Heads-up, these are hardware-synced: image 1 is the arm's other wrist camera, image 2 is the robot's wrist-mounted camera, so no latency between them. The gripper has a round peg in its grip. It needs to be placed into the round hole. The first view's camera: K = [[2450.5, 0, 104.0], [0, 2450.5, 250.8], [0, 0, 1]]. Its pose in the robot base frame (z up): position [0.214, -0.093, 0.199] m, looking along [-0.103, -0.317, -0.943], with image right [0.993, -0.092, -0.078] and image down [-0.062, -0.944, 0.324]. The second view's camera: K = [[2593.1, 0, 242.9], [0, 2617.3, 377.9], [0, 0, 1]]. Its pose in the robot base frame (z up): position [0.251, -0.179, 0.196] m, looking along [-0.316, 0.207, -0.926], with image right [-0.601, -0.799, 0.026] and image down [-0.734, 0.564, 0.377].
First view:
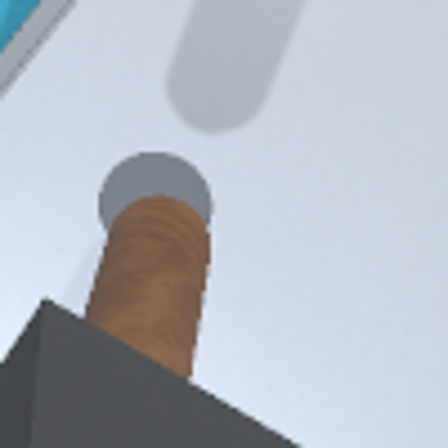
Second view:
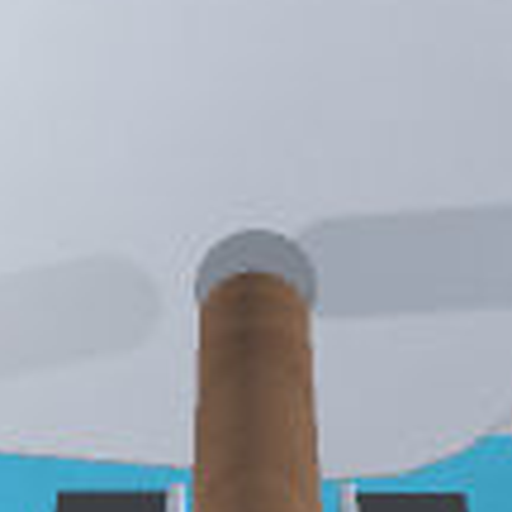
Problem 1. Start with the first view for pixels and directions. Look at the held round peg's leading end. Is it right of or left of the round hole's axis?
right

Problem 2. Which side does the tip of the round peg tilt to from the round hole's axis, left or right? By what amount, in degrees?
right, 1°

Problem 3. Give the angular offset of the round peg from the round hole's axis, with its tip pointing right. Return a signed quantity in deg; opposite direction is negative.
1

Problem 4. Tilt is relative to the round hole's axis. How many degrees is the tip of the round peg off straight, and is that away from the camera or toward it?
2°, away from the camera

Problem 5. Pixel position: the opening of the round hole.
(155, 206)

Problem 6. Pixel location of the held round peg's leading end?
(160, 242)

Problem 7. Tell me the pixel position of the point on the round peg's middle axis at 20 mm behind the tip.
(138, 334)

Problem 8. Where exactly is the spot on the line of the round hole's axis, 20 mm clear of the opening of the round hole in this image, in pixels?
(137, 300)

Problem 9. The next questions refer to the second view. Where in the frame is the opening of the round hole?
(255, 287)

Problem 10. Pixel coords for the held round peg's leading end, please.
(254, 317)

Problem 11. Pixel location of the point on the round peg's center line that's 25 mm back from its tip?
(256, 488)

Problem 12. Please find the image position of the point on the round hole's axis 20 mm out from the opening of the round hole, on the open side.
(265, 401)

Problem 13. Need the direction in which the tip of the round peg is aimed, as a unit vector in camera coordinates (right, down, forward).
[0.00, -0.40, 0.92]

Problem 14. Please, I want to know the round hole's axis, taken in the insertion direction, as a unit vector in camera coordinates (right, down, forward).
[-0.03, -0.38, 0.93]

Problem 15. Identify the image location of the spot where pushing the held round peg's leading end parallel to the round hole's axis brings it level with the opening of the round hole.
(251, 277)

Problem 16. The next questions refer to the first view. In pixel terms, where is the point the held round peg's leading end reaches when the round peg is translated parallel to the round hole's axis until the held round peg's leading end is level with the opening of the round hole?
(166, 208)

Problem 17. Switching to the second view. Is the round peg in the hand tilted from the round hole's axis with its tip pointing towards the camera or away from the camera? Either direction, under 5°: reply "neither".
neither
